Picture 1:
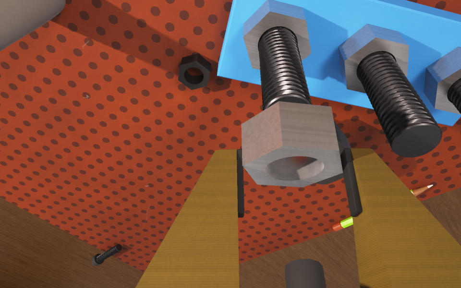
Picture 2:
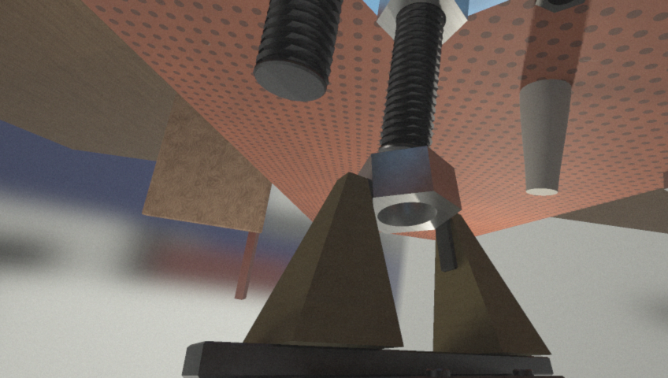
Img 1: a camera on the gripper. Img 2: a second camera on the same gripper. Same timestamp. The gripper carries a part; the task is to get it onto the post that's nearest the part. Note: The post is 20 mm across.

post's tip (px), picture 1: (288, 115)
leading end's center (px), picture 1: (289, 127)
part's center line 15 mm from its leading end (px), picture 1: (293, 164)
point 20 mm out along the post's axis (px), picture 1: (293, 151)
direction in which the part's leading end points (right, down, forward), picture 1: [0.00, -0.88, 0.48]
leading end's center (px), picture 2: (402, 173)
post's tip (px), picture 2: (404, 155)
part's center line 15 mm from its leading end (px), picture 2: (406, 210)
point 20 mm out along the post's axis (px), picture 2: (397, 206)
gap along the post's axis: 7.2 mm
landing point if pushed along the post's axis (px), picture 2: (404, 155)
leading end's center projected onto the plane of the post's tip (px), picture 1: (287, 116)
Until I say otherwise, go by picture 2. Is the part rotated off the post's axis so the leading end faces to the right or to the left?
left
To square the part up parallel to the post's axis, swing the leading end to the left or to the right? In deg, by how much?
right, 11°
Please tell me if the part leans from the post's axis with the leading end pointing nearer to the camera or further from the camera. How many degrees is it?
further, 15°
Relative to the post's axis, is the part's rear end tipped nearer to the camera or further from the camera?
nearer
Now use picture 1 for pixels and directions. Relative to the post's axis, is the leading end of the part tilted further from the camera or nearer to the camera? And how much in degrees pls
nearer, 18°
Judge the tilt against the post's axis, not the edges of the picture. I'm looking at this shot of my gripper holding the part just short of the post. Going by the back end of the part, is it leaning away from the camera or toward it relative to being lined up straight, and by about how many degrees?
Away from the camera, 18°
